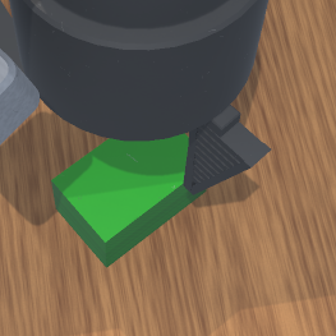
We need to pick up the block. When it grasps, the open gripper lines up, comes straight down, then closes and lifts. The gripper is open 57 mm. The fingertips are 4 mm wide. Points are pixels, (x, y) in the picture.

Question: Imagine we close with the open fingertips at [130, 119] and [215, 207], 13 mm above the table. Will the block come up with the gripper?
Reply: Yes.
